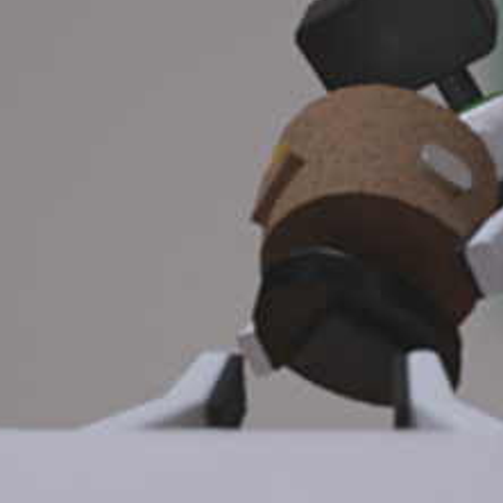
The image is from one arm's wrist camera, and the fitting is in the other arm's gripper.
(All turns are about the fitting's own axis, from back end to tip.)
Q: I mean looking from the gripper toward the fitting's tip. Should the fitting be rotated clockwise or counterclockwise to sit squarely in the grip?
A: counterclockwise
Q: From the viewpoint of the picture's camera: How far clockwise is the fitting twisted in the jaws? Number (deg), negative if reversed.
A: -23.3
